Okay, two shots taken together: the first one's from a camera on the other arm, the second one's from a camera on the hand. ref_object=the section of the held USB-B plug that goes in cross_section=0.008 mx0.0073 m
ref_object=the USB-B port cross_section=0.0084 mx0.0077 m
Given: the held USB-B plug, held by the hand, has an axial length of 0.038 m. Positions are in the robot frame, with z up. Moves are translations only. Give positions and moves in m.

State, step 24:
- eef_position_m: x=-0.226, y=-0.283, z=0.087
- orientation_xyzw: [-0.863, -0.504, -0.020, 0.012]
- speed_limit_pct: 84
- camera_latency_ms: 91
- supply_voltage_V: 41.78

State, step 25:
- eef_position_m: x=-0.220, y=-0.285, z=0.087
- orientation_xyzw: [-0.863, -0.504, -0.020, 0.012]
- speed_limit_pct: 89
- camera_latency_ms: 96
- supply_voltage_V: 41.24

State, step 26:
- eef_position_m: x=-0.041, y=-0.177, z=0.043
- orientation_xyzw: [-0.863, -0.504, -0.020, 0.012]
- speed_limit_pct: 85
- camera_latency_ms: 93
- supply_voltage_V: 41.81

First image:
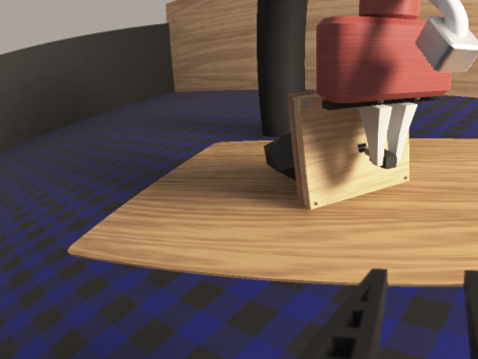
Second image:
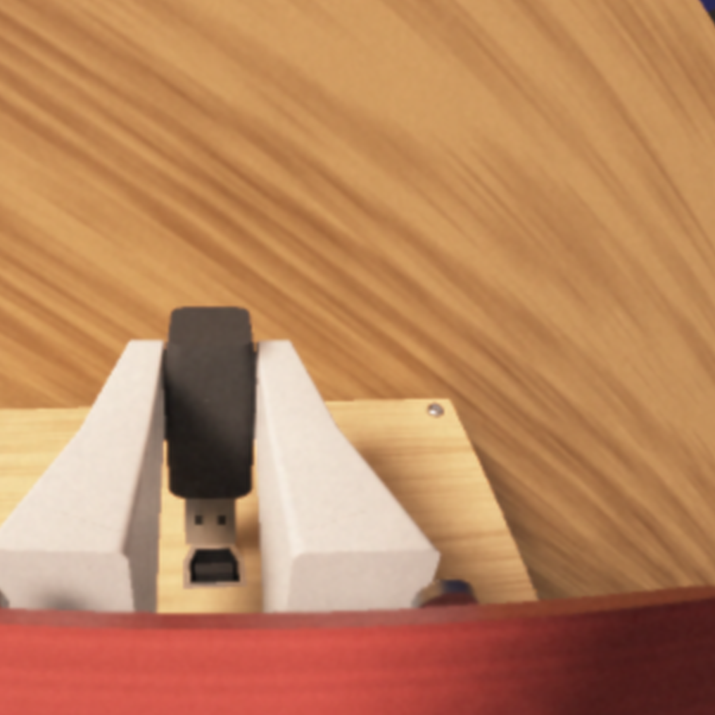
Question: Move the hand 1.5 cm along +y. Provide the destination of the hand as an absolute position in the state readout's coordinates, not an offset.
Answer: x=-0.041, y=-0.162, z=0.043

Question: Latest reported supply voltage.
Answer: 41.81 V
